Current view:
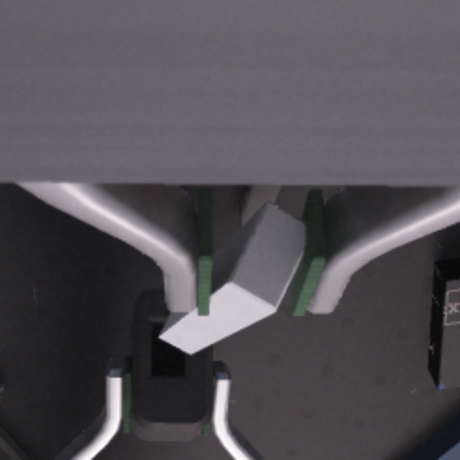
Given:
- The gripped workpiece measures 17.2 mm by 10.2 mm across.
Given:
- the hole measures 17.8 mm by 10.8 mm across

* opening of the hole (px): [168, 348]
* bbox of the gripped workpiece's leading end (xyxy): [160, 286, 214, 352]
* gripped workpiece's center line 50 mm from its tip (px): [238, 281]
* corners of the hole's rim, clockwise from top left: [152, 320], [185, 322], [185, 375], [151, 374]
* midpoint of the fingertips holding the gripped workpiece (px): [250, 285]
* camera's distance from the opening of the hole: 21.9 cm
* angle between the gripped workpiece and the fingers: 18°
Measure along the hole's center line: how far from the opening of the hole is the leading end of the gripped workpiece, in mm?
Hard to tell when looking along the axis: probably 12 to 35 mm. A side view would help.
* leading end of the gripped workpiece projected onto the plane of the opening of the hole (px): [179, 343]
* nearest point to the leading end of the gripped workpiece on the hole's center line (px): [175, 324]
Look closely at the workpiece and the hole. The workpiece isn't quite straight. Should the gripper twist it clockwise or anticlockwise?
anticlockwise
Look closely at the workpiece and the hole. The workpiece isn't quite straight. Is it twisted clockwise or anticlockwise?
clockwise
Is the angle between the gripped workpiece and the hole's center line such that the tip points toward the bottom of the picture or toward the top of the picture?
up
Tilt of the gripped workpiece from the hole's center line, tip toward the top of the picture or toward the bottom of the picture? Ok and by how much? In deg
up, 7°
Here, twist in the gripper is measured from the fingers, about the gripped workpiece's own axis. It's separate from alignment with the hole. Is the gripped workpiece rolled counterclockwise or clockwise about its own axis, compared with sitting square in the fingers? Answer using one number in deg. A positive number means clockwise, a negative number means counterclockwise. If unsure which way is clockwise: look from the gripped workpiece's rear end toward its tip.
27
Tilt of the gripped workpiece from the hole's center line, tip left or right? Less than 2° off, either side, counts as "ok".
left
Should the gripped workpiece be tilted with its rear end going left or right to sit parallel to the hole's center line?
left
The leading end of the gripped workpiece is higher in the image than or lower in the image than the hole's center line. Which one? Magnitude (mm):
higher, 1.5 mm
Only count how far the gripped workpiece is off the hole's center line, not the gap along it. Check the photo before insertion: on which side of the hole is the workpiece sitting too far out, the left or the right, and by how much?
The right, 3.4 mm
